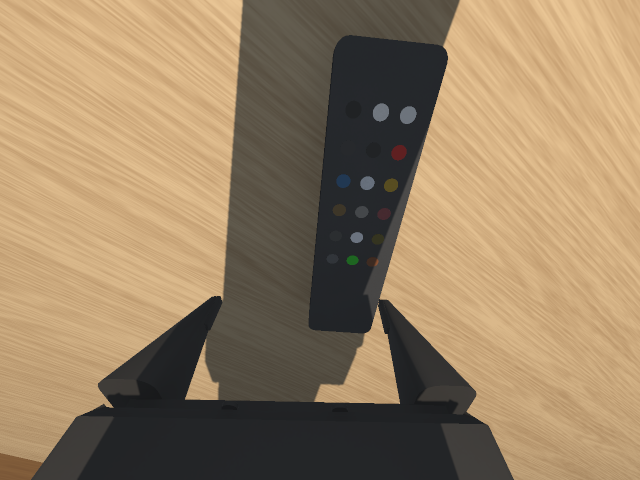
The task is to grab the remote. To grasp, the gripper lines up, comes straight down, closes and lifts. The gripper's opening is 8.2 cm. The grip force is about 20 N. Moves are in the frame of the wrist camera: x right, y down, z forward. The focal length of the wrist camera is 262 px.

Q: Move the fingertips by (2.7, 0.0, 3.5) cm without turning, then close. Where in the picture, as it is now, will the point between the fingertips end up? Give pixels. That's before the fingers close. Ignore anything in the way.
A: (345, 287)

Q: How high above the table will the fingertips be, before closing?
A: 1.5 cm

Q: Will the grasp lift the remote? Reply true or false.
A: true
